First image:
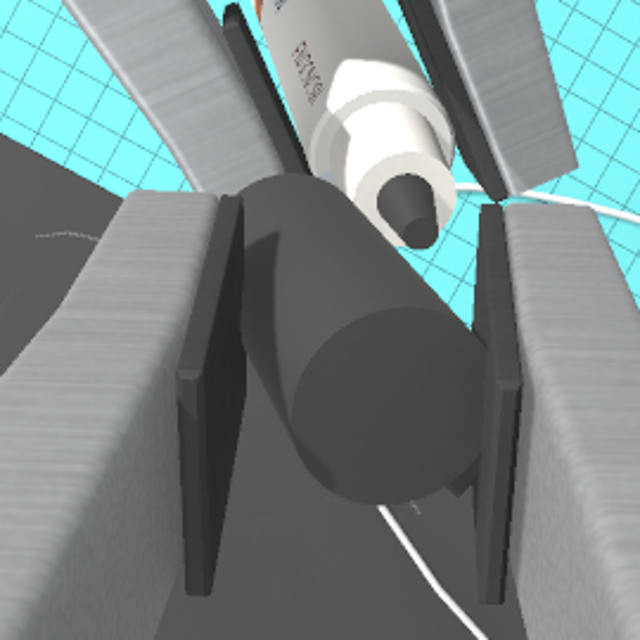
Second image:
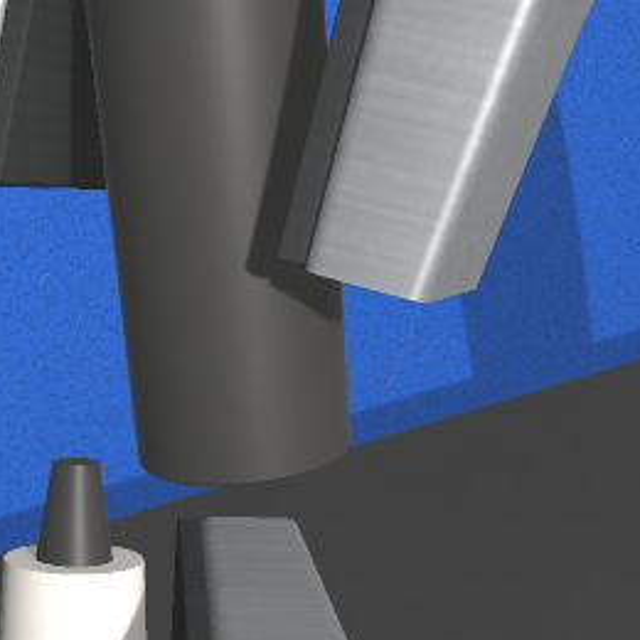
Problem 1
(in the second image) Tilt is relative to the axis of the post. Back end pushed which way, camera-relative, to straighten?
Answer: Away from the camera.

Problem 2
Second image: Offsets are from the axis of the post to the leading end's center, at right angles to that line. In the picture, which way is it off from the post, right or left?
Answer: right

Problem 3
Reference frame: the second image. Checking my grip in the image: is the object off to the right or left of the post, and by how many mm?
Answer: Right, 13.4 mm

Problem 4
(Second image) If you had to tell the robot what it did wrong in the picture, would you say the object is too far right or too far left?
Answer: I'd say it's too far right.

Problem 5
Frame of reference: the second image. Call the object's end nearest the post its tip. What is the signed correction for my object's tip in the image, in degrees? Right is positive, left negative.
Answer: -7.8°

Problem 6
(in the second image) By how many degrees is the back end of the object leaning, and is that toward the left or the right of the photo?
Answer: 7.8°, toward the left.

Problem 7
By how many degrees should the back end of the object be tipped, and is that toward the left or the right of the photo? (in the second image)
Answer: 7.8°, toward the right.

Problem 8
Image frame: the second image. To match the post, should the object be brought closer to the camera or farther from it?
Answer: Farther

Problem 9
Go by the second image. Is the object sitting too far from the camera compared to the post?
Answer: No
